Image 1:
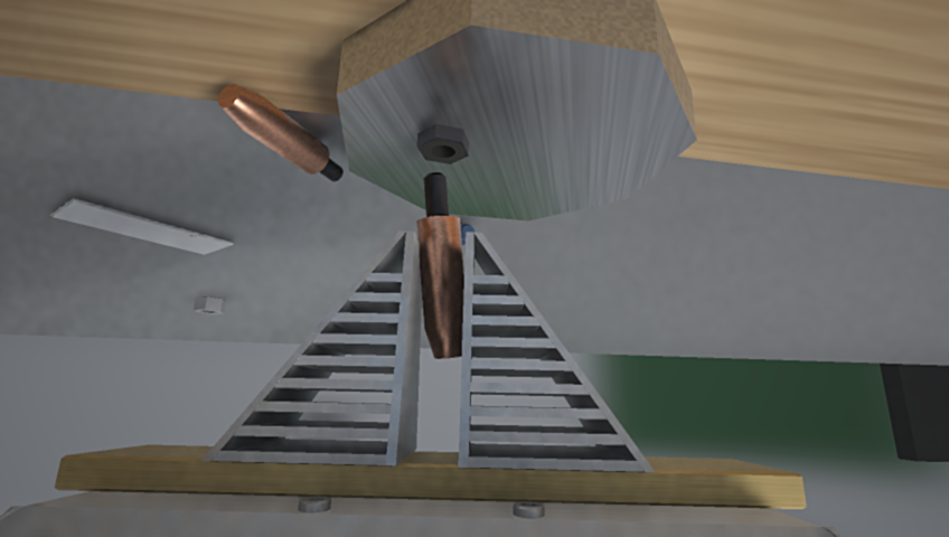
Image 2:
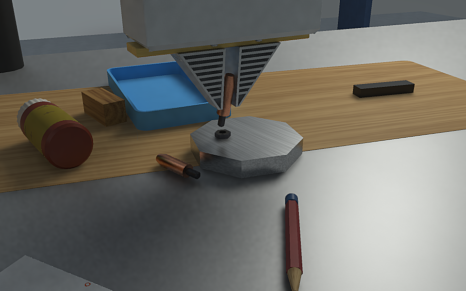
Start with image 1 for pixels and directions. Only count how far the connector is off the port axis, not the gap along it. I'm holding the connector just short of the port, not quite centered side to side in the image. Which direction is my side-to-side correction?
Rightward.
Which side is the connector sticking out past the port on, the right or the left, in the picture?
left
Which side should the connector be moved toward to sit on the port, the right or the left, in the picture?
right
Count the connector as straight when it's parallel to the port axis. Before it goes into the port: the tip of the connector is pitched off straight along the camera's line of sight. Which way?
Toward the lens
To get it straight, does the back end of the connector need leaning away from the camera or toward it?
Toward the camera
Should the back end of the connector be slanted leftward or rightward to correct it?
It should be slanted leftward.
